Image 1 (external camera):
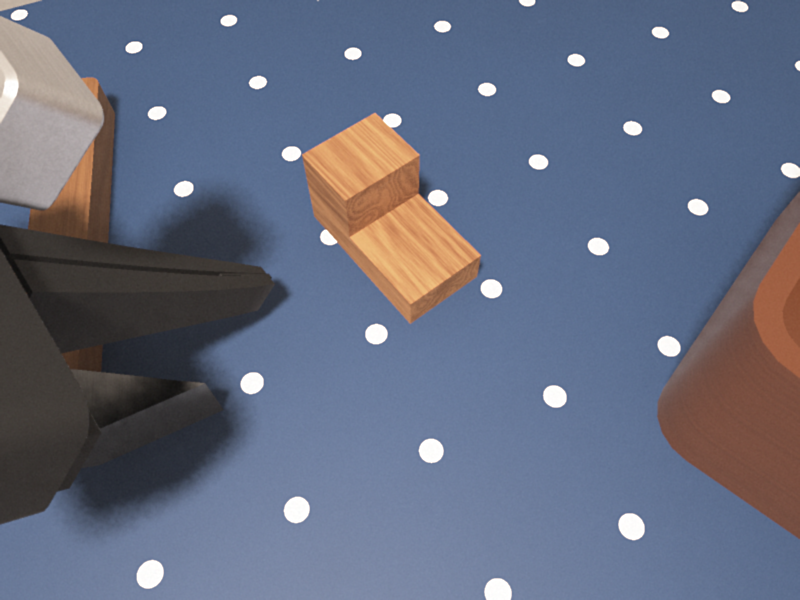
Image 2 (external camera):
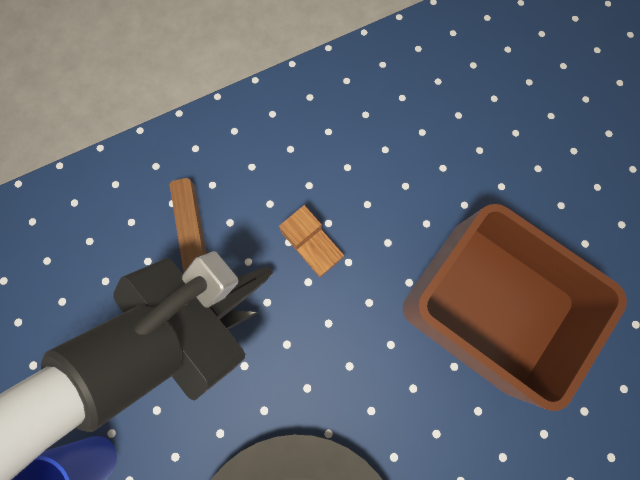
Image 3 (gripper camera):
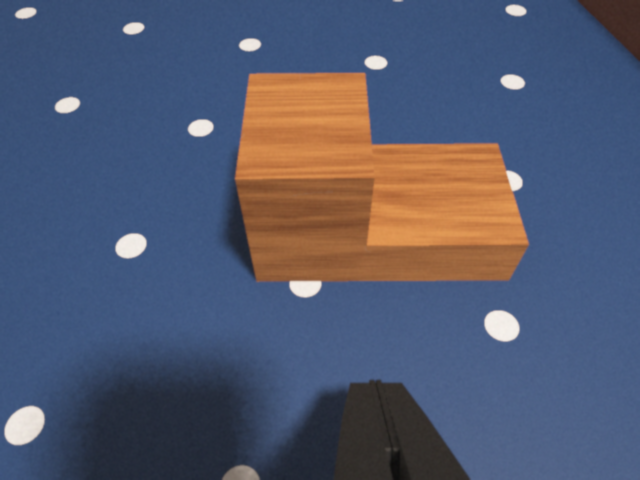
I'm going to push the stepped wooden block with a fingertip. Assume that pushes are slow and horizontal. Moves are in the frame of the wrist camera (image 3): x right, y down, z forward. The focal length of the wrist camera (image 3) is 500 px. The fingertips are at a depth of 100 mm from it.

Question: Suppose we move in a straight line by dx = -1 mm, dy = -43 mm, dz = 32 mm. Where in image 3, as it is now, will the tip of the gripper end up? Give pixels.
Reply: (358, 208)

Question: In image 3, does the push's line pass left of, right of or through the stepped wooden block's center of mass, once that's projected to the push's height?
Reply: Through it

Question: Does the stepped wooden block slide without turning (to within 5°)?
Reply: Yes

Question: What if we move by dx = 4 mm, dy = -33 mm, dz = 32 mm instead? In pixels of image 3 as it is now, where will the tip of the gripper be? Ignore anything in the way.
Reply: (376, 245)

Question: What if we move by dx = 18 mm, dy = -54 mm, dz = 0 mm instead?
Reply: (464, 141)
